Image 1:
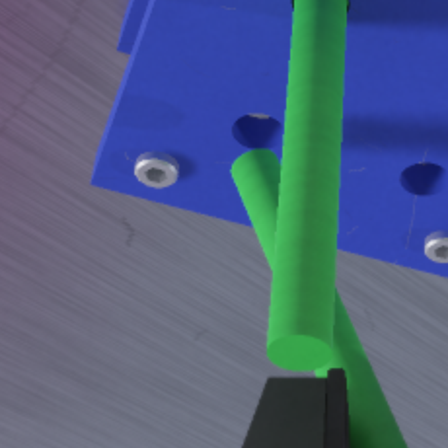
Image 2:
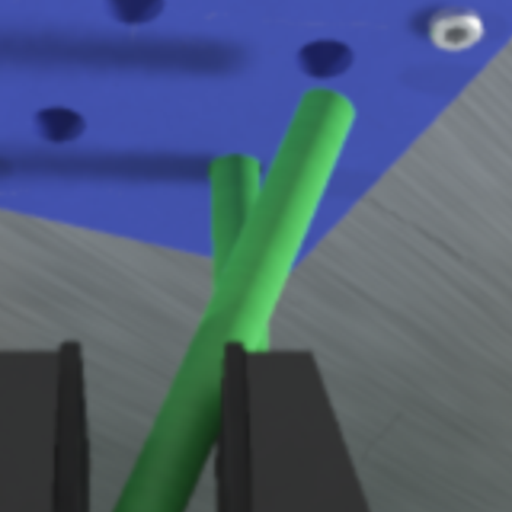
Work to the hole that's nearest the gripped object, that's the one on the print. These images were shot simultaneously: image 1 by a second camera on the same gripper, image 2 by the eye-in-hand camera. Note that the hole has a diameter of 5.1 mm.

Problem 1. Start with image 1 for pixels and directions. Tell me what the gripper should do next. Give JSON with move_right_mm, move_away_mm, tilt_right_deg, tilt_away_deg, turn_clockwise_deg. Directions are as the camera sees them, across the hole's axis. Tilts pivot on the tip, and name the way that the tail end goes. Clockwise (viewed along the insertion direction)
{"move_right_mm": 0.0, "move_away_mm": 0.5, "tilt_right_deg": -22, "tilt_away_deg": 1, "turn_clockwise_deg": 0}

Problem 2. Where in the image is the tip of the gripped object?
x=254, y=165

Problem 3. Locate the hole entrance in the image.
x=258, y=132

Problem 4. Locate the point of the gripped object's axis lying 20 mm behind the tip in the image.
x=328, y=334

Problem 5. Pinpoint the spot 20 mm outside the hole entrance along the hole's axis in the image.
x=242, y=301

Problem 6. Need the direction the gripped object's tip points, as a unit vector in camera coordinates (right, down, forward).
[-0.38, -0.76, 0.53]

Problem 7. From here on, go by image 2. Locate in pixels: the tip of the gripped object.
x=327, y=107

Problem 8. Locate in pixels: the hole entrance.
x=324, y=59

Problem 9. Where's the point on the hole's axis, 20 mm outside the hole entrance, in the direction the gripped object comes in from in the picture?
x=341, y=260

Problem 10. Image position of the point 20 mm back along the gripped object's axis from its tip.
x=245, y=296

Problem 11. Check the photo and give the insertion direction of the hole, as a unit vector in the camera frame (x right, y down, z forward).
[0.00, -0.84, 0.55]

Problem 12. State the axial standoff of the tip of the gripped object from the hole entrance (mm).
5

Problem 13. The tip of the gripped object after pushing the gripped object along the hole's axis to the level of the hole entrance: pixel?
x=323, y=63

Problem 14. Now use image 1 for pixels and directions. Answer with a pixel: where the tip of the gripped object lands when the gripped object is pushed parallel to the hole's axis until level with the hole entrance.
x=258, y=128
